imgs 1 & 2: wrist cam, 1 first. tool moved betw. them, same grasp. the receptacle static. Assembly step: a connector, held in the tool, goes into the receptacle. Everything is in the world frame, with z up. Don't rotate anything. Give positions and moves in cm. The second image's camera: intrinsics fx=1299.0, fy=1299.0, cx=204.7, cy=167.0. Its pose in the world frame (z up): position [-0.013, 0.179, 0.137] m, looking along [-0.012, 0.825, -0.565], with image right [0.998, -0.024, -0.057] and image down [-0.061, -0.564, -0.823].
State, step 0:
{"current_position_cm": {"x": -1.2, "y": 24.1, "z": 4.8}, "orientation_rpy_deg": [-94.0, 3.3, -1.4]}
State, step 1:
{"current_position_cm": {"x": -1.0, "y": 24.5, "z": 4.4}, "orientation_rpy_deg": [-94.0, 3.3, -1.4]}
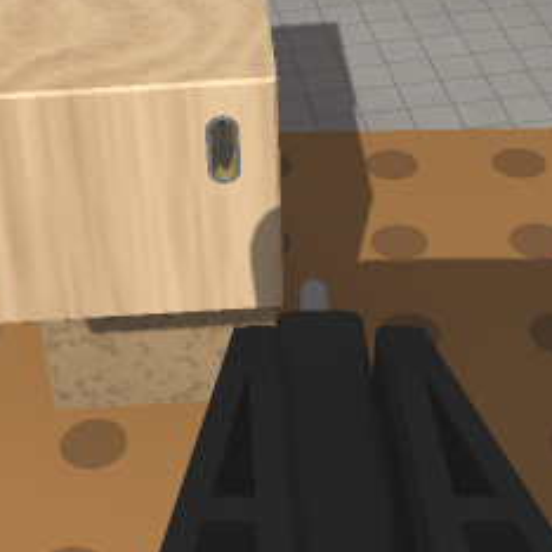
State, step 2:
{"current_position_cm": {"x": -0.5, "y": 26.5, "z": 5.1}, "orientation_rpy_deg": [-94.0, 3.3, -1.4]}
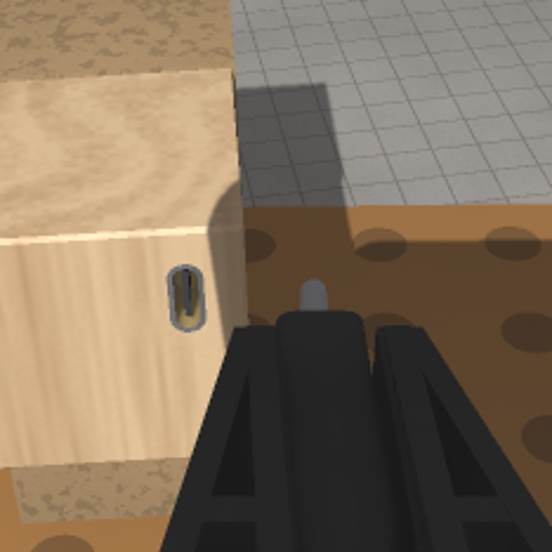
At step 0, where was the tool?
{"x": -1.2, "y": 24.1, "z": 4.8}
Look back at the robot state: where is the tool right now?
{"x": -0.5, "y": 26.5, "z": 5.1}
